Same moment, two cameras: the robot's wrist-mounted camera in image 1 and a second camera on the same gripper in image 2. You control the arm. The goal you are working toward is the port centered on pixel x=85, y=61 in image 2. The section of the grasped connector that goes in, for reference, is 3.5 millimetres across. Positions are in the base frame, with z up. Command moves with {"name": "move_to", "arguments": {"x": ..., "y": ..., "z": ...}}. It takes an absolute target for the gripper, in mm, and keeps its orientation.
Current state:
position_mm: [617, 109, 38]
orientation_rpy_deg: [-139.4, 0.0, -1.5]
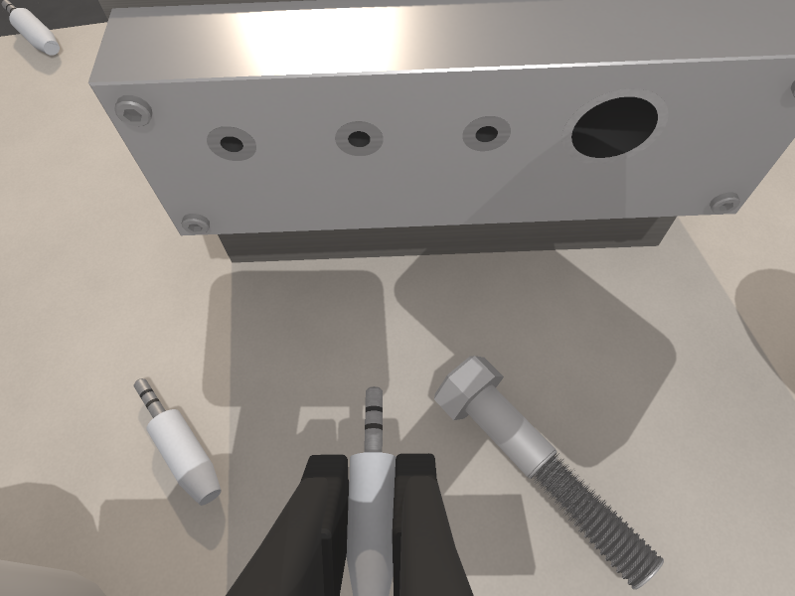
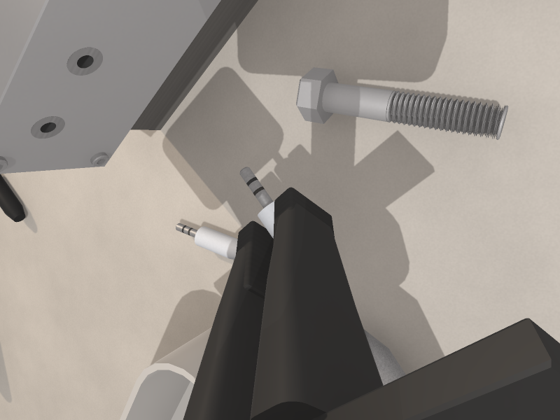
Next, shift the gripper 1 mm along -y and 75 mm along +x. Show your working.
Now at [617, 109, 38]
Move by [75, -1, 0]
x: 617 + 75 = 692
y: 109 - 1 = 108
z: 38 + 0 = 38
=> {"name": "move_to", "arguments": {"x": 692, "y": 108, "z": 38}}
